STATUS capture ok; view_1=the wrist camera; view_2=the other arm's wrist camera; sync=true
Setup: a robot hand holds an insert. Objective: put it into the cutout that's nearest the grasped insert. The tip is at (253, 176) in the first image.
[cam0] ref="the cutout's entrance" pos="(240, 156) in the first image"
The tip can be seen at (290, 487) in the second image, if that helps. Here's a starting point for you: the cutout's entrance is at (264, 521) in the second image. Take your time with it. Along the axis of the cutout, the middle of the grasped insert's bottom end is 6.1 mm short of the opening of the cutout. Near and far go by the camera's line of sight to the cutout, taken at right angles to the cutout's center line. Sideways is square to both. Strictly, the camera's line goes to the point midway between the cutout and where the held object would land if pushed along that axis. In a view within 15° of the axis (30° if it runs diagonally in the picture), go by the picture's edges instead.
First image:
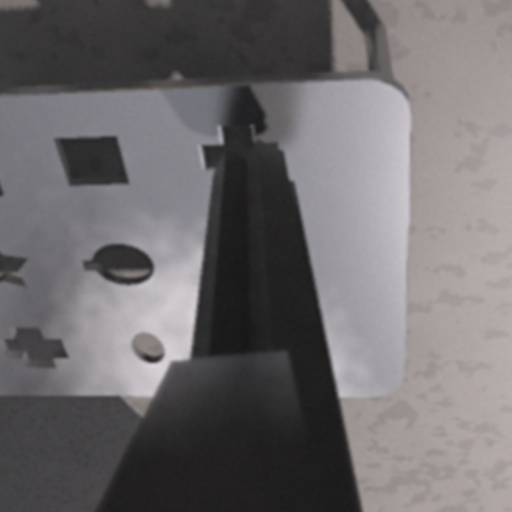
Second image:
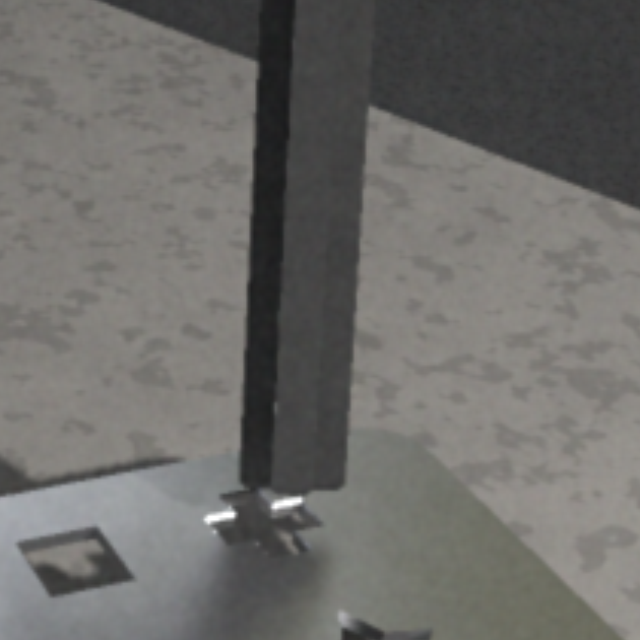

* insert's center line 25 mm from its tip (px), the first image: (255, 222)
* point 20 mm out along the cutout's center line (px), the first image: (232, 227)
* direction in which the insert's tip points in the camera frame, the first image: [0.01, -0.20, 0.98]
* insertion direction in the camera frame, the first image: [0.08, -0.59, 0.80]
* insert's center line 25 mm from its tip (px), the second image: (299, 323)
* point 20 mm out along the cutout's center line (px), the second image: (287, 414)
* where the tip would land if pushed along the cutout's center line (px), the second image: (283, 518)
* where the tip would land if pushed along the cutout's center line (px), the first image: (255, 156)

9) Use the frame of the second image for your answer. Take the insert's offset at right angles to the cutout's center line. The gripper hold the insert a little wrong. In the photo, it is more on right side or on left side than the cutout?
Right side

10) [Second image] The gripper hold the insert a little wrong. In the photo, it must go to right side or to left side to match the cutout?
Left side

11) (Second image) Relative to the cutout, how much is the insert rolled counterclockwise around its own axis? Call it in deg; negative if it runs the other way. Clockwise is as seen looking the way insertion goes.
-31

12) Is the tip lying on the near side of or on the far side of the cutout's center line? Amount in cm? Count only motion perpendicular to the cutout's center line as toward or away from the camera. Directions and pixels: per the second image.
0.2 cm to the far side

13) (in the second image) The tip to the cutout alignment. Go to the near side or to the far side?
near side

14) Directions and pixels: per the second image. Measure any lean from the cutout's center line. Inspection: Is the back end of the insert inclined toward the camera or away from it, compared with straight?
The back end is inclined 23° away from the camera.

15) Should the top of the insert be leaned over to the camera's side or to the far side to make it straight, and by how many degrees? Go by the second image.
To the camera's side, 23 degrees.

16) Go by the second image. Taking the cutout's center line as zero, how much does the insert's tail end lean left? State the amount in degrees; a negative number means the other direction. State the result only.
+9

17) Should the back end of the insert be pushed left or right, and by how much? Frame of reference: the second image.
Right, 9°
